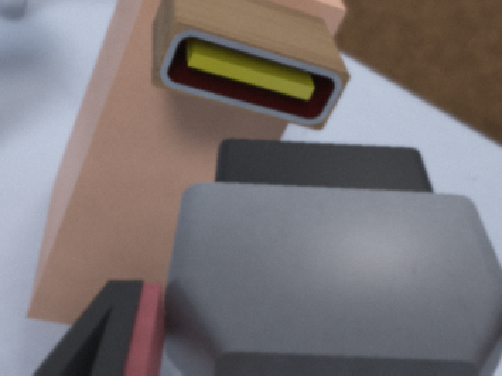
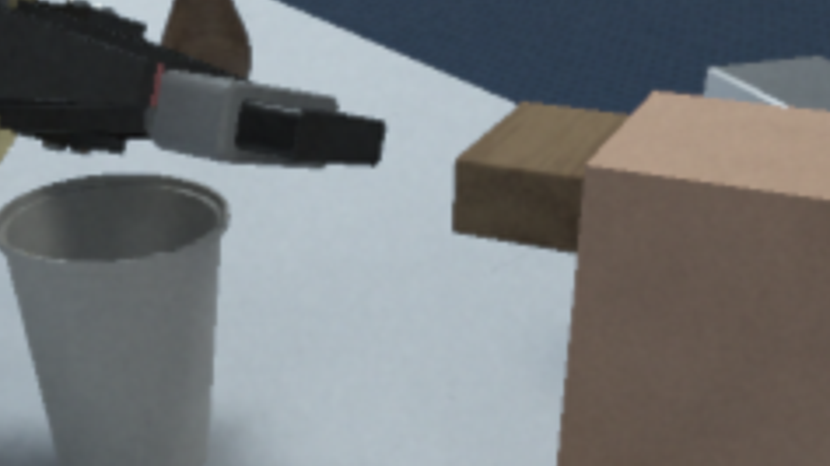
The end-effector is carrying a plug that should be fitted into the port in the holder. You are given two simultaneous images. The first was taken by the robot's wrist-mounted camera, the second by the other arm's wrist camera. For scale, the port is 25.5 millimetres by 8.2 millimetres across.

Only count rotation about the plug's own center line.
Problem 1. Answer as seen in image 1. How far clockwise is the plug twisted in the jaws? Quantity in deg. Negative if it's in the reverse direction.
3.4
